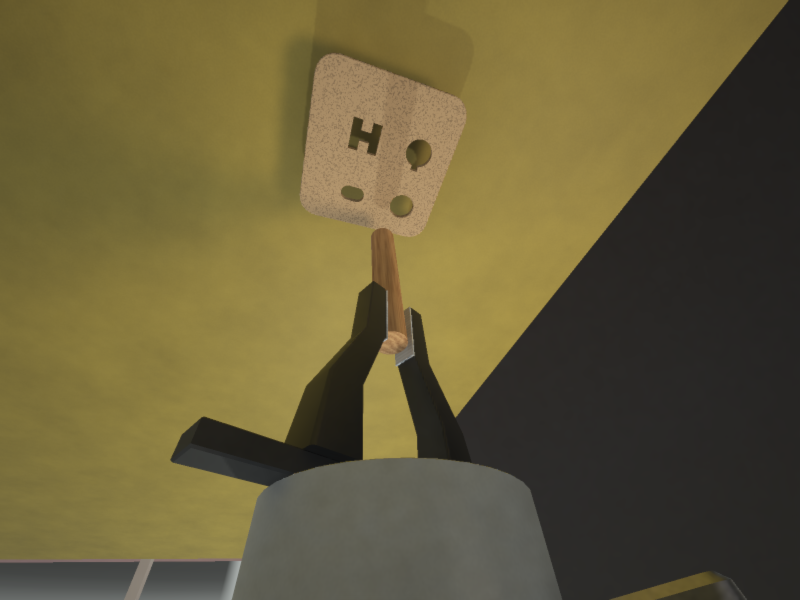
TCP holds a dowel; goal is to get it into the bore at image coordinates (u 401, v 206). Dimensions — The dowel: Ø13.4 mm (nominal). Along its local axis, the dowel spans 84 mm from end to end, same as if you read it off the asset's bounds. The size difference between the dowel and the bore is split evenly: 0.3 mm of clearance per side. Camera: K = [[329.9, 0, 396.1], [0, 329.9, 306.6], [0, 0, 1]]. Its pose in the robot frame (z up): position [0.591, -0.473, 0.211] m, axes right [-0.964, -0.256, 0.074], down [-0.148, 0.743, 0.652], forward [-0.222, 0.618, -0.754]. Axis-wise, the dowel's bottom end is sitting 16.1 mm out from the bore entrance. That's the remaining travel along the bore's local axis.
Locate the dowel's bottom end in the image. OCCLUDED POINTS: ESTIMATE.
(382, 238)
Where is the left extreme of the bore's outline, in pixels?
(389, 208)
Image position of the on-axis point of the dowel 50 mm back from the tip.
(386, 290)
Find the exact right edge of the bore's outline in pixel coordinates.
(413, 205)
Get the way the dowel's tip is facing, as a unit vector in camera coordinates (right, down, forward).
[-0.07, -0.65, 0.75]
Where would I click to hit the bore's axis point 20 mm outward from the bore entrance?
(404, 222)
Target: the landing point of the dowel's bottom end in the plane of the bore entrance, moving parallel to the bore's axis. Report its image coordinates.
(381, 225)
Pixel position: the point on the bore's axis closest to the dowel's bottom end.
(403, 218)
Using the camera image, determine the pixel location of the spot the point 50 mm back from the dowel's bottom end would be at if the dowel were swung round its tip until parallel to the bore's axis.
(386, 290)
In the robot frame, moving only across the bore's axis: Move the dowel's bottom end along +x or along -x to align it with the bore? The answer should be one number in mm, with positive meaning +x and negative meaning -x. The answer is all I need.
-9.1
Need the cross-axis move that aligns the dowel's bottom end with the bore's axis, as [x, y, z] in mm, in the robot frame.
[-9.1, -14.6, 0.0]
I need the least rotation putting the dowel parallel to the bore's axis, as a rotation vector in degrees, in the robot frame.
[0, 0, 0]
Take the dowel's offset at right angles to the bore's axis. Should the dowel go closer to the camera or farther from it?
Closer
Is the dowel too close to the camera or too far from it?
Too far
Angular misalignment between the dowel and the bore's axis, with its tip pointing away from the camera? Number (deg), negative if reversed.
0
